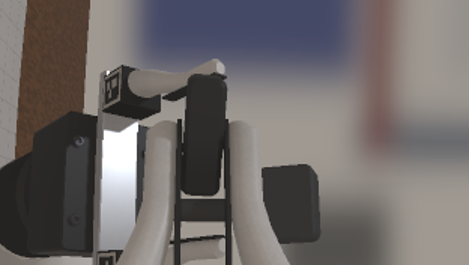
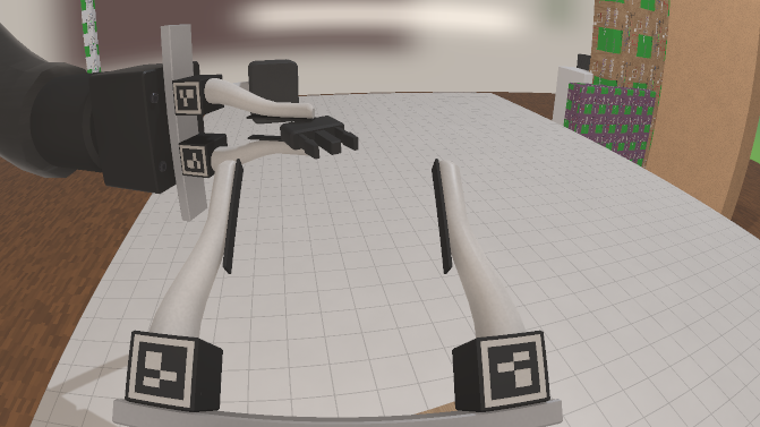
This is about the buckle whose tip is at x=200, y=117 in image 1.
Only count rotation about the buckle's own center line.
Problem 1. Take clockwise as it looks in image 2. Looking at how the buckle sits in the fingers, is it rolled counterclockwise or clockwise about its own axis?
Counterclockwise
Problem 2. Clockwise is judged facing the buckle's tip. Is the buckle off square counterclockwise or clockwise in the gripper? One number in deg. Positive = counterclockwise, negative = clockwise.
4
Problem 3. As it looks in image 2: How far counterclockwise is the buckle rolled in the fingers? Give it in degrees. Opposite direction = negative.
4
